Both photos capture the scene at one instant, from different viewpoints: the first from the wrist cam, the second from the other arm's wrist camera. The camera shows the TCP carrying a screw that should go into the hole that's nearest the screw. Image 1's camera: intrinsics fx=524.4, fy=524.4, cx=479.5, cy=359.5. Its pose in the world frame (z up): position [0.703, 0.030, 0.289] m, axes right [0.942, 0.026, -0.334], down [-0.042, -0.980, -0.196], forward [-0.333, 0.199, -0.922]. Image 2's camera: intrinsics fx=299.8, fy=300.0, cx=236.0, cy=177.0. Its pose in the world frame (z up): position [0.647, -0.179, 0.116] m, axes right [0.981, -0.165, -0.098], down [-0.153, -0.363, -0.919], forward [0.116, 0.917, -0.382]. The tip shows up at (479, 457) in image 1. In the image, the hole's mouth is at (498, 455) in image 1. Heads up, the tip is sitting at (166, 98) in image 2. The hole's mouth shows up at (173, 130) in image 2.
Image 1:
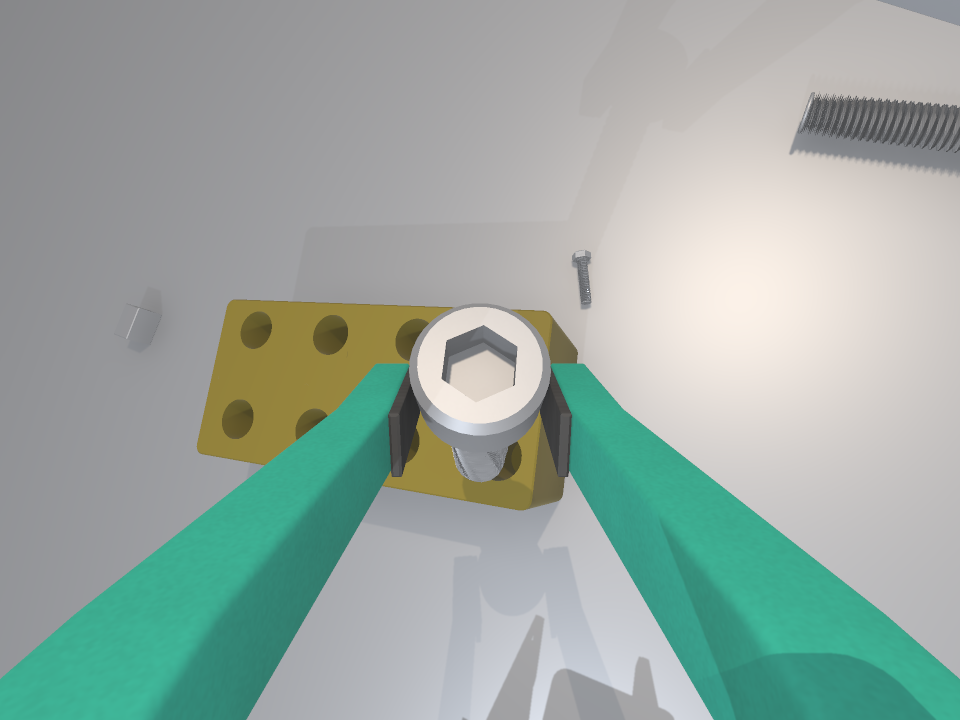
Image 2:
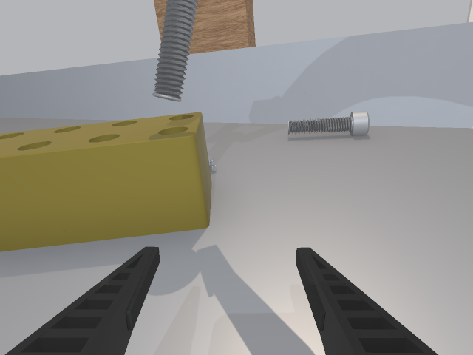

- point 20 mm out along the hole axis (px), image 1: (482, 454)
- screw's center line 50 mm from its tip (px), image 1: (479, 424)
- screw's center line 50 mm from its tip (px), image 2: (179, 20)
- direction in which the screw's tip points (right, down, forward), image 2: [-0.20, 0.97, 0.15]
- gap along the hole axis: 22 mm
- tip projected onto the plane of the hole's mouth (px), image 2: (172, 131)
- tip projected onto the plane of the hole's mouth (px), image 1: (497, 458)
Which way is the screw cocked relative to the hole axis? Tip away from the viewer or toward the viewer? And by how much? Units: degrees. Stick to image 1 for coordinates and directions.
away, 19°
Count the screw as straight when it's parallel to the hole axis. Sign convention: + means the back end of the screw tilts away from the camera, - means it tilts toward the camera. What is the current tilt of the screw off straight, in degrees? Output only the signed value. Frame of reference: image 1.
-19
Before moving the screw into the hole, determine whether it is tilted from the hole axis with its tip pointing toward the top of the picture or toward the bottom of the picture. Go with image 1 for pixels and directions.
down
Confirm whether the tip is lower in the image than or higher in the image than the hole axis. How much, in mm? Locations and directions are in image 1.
lower, 1 mm
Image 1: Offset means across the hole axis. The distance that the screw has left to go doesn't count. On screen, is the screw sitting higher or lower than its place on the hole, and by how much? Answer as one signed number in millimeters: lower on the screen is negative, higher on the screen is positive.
-1 mm
